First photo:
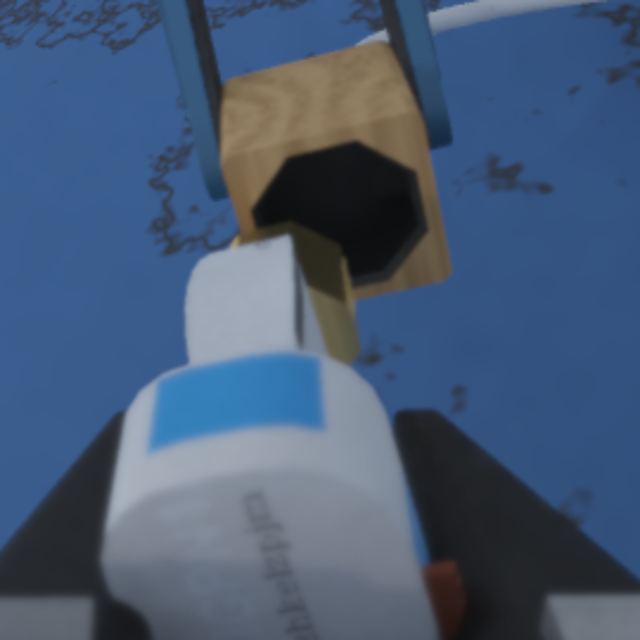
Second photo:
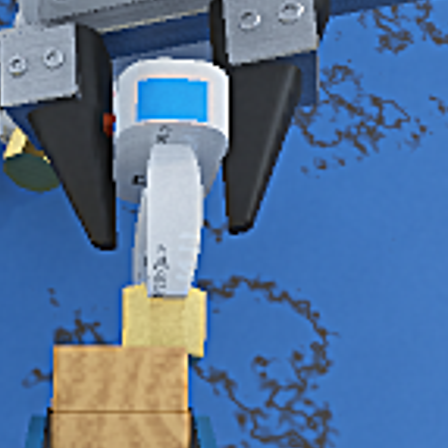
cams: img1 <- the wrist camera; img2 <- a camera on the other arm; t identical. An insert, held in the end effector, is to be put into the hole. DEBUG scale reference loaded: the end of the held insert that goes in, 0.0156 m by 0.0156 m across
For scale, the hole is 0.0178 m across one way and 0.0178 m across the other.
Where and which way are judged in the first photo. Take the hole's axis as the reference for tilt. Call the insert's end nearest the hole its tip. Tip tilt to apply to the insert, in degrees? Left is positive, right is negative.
+2°
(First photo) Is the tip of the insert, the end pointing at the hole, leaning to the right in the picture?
Yes
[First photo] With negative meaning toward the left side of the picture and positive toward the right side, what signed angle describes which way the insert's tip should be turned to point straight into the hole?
-2°
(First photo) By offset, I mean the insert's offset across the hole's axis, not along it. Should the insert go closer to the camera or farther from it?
Closer
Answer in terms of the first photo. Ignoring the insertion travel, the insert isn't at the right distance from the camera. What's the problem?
It's too far from the camera.
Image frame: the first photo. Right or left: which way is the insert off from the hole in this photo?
It's off to the left.
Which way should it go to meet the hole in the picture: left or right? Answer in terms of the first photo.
Right
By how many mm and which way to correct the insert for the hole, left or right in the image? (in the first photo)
7.7 mm right
